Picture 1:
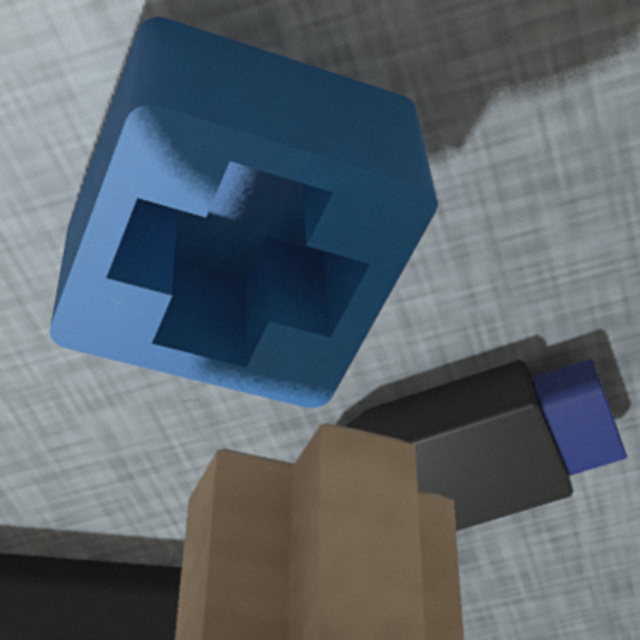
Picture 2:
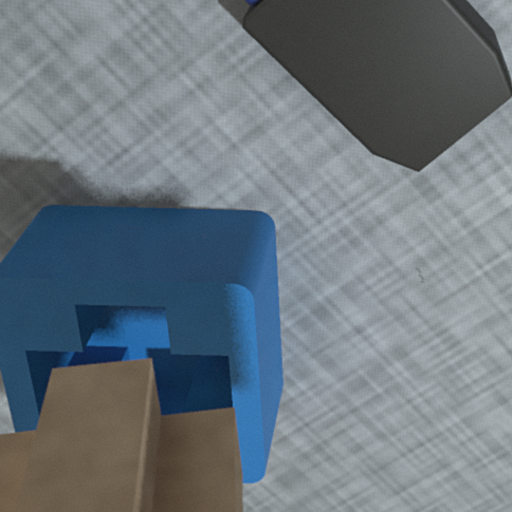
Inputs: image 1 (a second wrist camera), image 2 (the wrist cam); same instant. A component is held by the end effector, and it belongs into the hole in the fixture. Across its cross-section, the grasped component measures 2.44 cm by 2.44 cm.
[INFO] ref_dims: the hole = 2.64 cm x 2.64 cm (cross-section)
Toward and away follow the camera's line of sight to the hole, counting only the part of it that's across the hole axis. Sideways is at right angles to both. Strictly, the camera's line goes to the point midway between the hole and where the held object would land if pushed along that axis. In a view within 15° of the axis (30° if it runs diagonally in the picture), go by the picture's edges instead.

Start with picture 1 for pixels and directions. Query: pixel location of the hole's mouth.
(238, 271)
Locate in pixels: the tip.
(321, 490)
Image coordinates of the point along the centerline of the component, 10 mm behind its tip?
(320, 583)
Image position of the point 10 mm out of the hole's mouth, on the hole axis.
(239, 332)
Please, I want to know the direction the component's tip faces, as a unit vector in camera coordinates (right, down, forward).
[0.01, -0.72, 0.69]
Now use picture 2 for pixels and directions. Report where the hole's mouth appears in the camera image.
(132, 387)
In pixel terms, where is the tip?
(121, 448)
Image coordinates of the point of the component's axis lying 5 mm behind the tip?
(116, 482)
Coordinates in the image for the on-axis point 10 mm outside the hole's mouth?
(109, 440)
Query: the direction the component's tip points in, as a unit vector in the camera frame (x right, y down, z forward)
[-0.18, -0.47, 0.87]
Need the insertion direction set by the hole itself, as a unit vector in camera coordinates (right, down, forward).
[0.00, -0.47, 0.88]
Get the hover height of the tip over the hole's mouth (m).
0.023
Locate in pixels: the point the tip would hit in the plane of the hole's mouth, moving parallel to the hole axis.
(173, 321)
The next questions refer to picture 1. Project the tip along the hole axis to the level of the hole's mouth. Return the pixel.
(309, 337)
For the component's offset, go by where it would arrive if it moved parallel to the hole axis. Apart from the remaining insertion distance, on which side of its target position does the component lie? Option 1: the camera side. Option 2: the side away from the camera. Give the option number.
2
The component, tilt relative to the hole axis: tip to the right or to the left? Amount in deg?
4.0° right
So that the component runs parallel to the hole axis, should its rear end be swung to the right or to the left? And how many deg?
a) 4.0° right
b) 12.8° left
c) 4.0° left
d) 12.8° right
a
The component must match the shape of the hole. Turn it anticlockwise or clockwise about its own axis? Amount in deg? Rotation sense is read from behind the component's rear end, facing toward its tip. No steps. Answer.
1.5° clockwise
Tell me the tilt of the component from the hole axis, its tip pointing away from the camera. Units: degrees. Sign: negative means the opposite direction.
-9.7
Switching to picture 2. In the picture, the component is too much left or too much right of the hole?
Too much right
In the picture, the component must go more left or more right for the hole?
More left
